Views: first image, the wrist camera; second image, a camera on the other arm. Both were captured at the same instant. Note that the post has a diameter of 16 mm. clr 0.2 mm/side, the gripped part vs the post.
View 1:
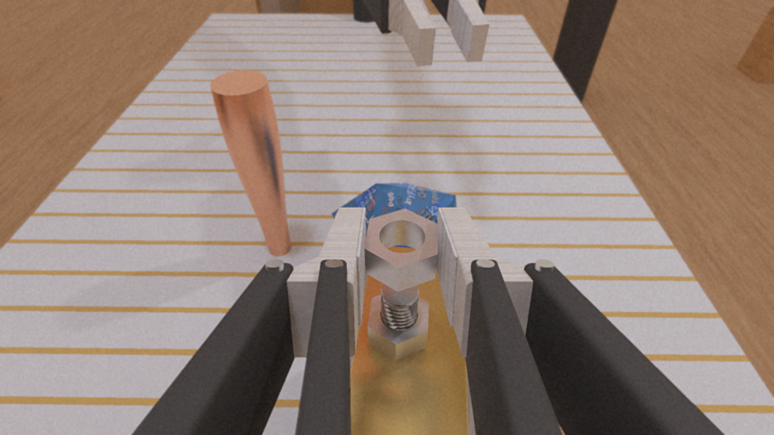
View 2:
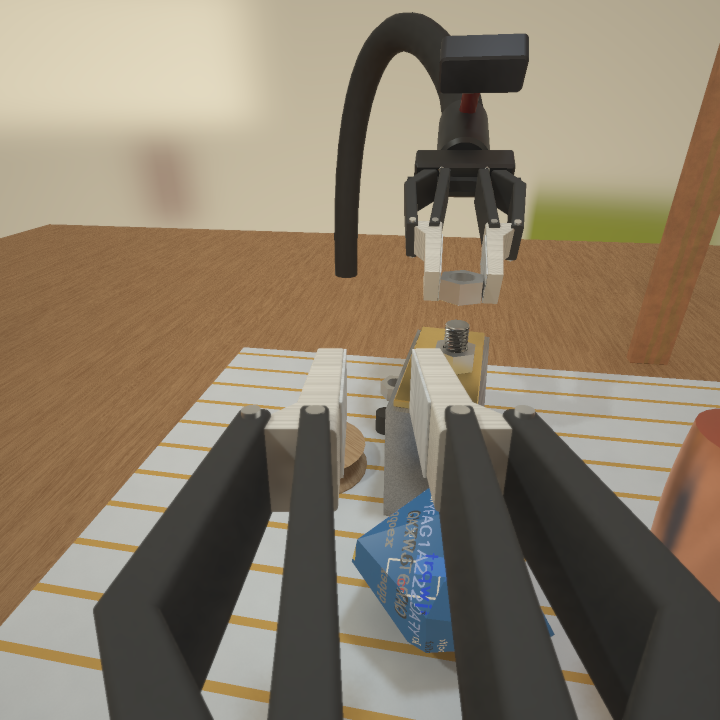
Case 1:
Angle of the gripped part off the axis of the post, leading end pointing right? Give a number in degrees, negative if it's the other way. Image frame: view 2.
-0.1
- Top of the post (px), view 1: (400, 290)
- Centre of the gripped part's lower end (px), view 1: (401, 261)
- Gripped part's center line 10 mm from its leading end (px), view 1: (401, 242)
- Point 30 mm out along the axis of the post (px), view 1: (402, 240)
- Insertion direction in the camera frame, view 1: [0.00, 0.73, 0.69]
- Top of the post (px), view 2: (457, 324)
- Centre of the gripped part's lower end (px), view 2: (460, 297)
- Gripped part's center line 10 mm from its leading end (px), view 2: (461, 282)
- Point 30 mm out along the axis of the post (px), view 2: (462, 279)
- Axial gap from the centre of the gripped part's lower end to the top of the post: 18.4 mm
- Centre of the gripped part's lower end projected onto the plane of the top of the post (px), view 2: (457, 324)
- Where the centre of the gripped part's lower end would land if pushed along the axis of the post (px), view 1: (400, 290)
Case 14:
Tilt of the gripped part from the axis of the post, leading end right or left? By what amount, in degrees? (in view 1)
Right, 0.1 deg
